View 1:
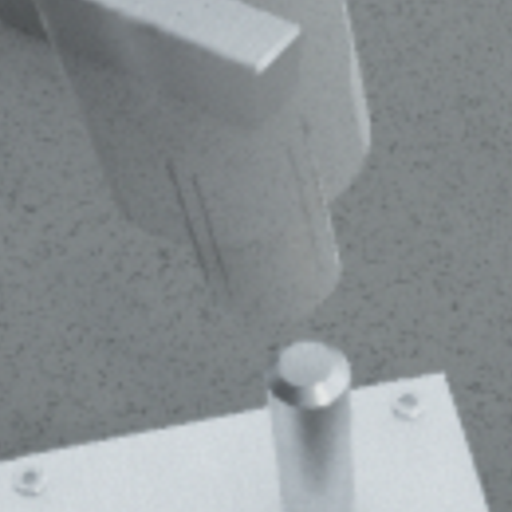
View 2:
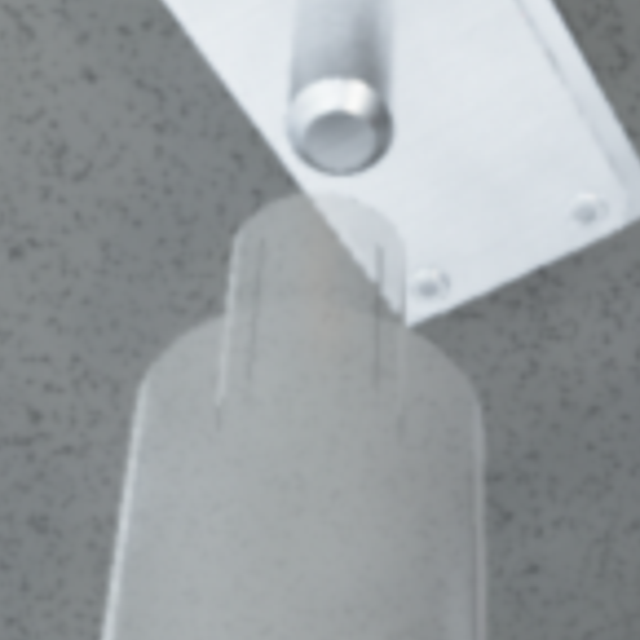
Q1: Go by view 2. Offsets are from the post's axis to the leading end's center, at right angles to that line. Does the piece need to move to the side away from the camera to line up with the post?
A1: No
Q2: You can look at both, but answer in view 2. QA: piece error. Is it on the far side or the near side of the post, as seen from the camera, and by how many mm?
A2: Far side, 4.1 mm
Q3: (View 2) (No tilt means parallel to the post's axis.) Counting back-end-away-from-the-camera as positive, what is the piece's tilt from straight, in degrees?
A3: 7 degrees
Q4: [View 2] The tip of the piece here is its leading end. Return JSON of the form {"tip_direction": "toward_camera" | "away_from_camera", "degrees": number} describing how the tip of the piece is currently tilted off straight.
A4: {"tip_direction": "toward_camera", "degrees": 7}
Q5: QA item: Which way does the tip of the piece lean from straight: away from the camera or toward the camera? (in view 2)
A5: The tip leans 7° toward the camera.
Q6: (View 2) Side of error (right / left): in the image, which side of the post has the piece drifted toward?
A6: Left
